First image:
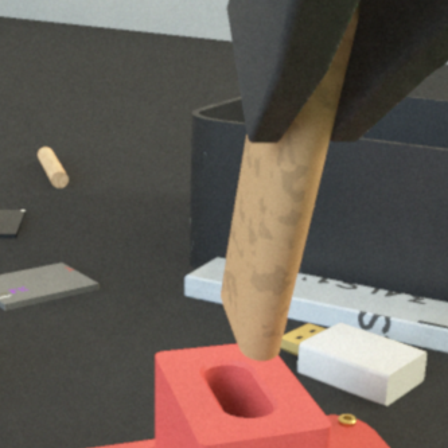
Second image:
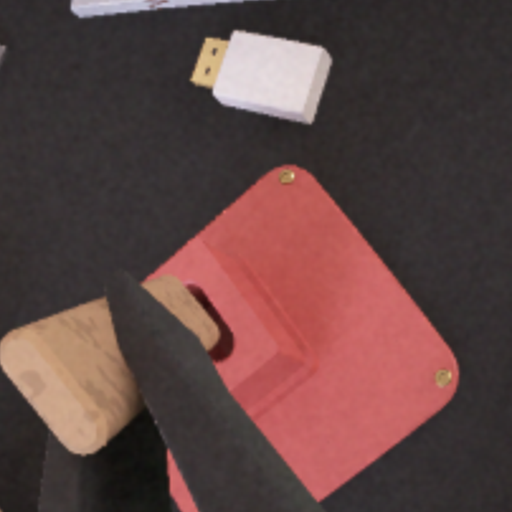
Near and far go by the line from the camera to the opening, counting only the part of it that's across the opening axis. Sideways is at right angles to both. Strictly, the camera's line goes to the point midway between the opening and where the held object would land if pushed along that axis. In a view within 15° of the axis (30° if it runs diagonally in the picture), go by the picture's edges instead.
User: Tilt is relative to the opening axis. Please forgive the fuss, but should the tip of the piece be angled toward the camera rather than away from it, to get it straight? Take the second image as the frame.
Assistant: Yes

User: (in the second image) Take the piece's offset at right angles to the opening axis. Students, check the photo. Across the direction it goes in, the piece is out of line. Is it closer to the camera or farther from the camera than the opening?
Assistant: Closer

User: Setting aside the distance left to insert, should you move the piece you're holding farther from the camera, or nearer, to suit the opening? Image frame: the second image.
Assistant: Farther

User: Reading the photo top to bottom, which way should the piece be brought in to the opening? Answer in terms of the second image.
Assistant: Toward the bottom

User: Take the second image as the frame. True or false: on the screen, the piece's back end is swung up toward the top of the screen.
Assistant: False
